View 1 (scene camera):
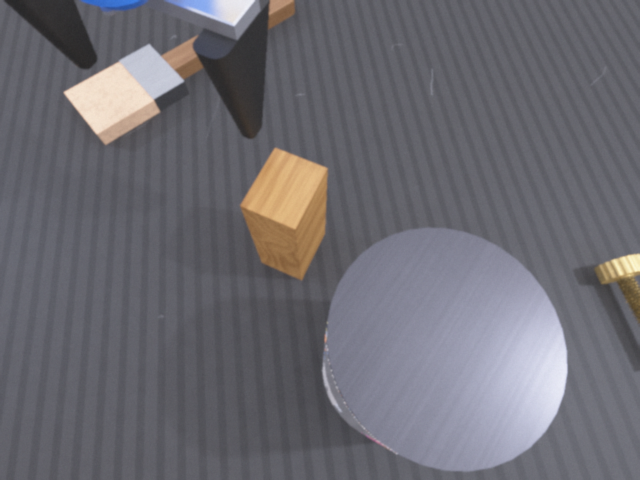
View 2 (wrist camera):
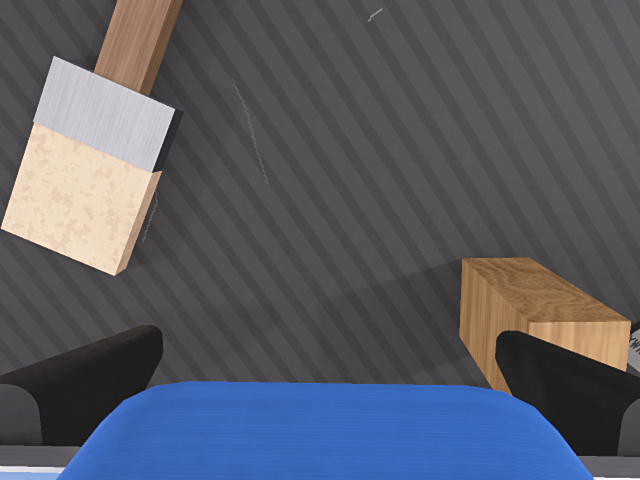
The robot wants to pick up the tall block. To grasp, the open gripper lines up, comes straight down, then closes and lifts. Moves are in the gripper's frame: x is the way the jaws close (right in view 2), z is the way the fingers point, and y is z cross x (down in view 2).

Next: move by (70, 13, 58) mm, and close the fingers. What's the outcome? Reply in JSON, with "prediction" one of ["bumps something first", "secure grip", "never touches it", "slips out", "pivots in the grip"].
{"prediction": "secure grip"}
